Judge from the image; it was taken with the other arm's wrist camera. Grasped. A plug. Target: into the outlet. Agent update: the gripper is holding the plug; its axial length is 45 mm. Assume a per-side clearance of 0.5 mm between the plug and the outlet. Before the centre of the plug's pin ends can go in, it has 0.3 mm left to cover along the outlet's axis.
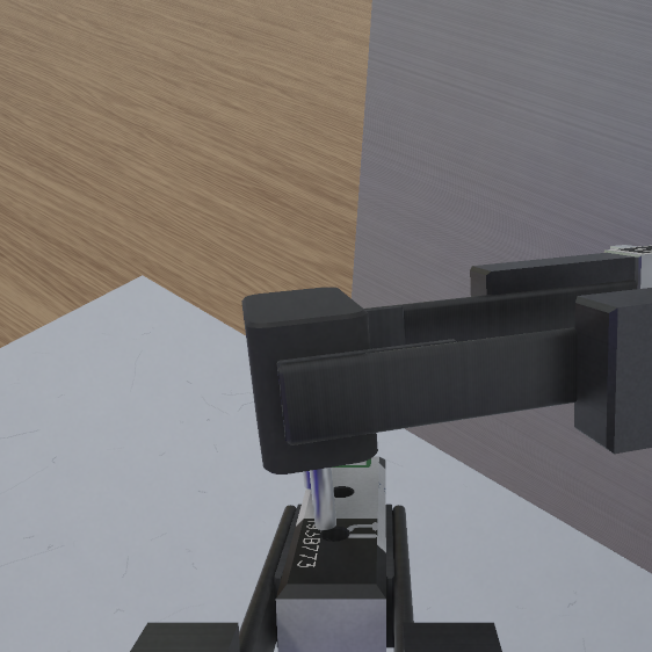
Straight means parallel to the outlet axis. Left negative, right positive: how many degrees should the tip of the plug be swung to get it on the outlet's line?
-4°

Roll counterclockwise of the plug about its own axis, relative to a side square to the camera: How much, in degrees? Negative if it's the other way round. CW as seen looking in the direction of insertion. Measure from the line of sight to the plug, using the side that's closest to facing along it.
5

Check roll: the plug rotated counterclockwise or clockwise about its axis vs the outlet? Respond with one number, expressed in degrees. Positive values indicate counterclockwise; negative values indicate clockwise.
14

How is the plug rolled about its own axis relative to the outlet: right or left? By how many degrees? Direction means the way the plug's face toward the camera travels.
right, 14°

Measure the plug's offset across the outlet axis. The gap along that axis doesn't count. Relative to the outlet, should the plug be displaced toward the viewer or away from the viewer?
Toward the viewer

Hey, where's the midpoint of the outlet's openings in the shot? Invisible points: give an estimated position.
[338, 511]

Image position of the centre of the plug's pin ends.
[319, 505]

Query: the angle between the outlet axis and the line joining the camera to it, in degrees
63°

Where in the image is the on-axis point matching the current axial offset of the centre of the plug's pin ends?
[338, 509]

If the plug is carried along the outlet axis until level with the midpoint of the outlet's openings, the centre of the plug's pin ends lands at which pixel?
[319, 507]

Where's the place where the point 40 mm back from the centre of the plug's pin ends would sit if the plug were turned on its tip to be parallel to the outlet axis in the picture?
[314, 323]

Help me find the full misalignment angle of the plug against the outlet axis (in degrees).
4°
